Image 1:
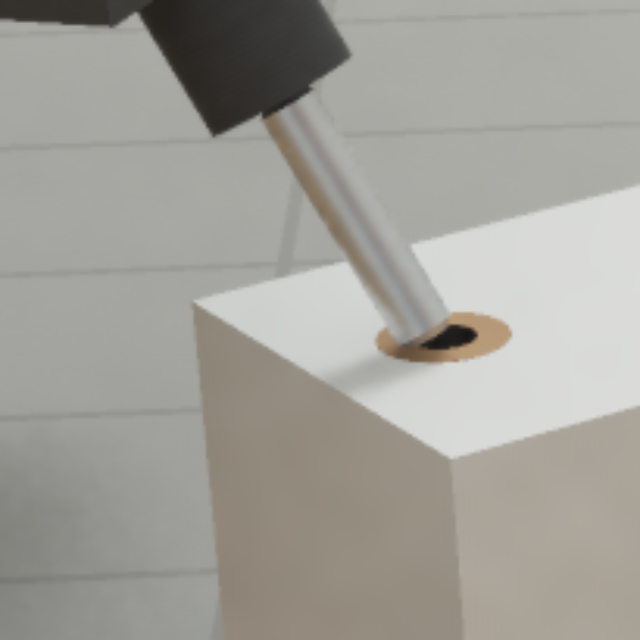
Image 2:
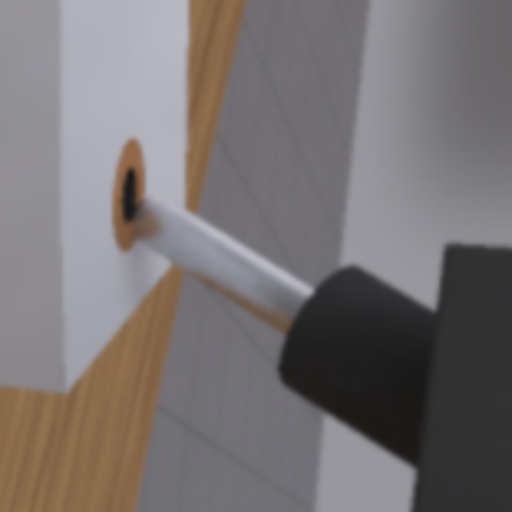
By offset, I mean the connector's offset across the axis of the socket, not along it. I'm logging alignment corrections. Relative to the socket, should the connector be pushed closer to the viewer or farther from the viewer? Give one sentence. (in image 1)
It should be pushed farther from the viewer.
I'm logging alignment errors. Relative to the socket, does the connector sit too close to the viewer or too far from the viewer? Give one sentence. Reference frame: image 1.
It sits too close to the viewer.
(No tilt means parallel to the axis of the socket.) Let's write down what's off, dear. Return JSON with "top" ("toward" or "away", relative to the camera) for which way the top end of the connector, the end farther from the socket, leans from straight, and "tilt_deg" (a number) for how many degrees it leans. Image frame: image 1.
{"top": "away", "tilt_deg": 15}
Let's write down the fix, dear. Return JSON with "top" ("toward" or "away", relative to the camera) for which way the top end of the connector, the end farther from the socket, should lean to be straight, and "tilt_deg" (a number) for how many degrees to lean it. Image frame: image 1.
{"top": "toward", "tilt_deg": 15}
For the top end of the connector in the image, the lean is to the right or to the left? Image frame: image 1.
left
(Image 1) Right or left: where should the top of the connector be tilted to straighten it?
right
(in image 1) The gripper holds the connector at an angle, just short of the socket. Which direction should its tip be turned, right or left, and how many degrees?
Left, 27 degrees
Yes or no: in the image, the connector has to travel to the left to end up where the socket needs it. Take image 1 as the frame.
No
